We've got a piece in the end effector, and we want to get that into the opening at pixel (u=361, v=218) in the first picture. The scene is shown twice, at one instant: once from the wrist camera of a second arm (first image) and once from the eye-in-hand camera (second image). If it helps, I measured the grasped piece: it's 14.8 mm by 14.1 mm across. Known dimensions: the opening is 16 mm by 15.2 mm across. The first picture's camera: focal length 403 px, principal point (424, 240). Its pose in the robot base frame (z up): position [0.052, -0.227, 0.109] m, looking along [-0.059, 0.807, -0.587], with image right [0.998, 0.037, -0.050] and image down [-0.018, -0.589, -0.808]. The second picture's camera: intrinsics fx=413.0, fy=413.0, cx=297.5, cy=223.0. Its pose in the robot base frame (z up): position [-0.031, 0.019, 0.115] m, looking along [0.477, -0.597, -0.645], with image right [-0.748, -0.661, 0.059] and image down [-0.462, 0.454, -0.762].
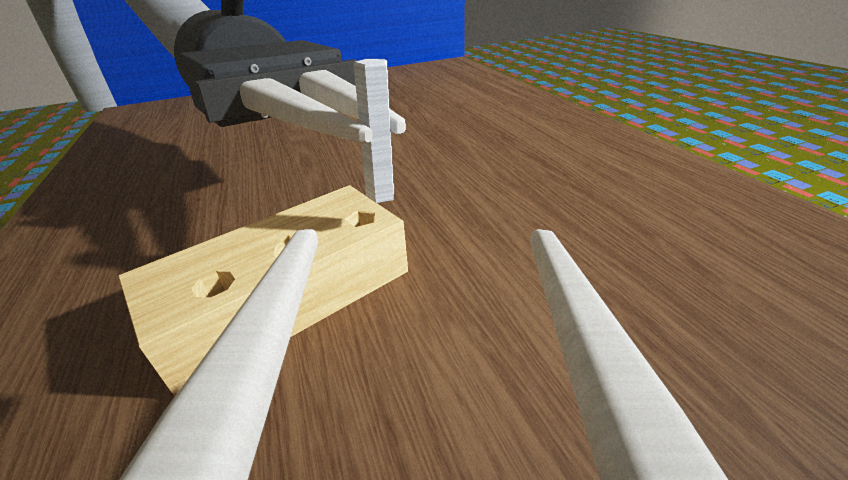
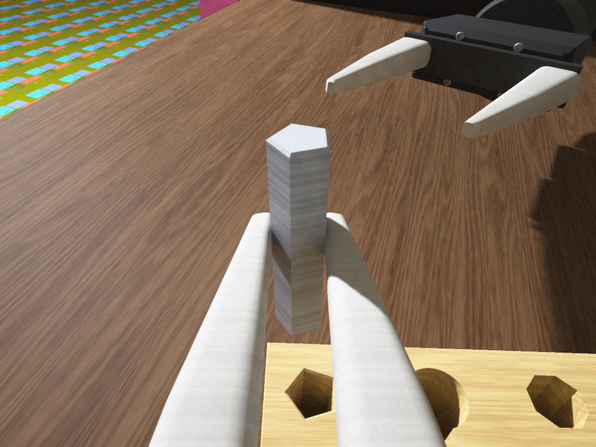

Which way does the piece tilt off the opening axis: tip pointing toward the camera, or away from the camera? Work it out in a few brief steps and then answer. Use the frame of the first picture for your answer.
If it were straight, the piece would be seen about 61° from end-on
It's seen about 62° from end-on
Its top leans 62 - 61 = 1° away from the camera, so its tip points toward the camera
Answer: toward
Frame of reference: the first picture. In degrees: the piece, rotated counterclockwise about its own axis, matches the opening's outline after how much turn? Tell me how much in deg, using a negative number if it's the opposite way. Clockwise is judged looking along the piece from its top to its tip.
0
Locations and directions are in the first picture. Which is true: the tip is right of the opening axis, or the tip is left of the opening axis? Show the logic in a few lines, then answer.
Tip at (381, 197), opening at (361, 218)
Gap along the axis ≈ 17.9 mm
Pushed straight in, it lands at (385, 225)
Its miss has a component of 22.4 px right
Scale that way ≈ 1.83 px/mm
Offset = 22.4 / 1.83 = 12.2 mm
Answer: right
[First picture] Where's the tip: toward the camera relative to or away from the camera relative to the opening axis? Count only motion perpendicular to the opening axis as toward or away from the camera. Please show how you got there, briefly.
The first picture: tip at (381, 197), opening at (361, 218)
The second picture: tip at (299, 318), opening at (313, 393)
Let g be the gap along the axis, d the offset away from the first picture's camera, and s the offset to the right in the first picture
s ≈ 12.3 mm
In the first picture it looks 9.1 mm out along the axis: 0.85 g + 0.53 d - 0.02 s = 9.1
In the second picture it looks 21.1 mm out along the axis: 0.47 g - 0.84 d + 0.28 s = 21.1
Solving: g = 17.9 mm, d = -11.0 mm
Answer: toward
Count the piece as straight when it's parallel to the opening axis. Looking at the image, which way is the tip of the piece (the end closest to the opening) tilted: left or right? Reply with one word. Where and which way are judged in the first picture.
left
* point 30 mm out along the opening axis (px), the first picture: (353, 169)
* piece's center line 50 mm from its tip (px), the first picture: (374, 97)
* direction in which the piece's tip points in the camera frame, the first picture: [0.01, 0.83, 0.56]
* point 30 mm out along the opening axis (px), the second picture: (322, 338)
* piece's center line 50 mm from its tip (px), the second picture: (300, 192)
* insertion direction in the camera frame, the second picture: [-0.06, 0.76, 0.64]
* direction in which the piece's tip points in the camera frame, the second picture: [0.00, 0.76, 0.65]
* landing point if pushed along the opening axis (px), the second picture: (296, 349)
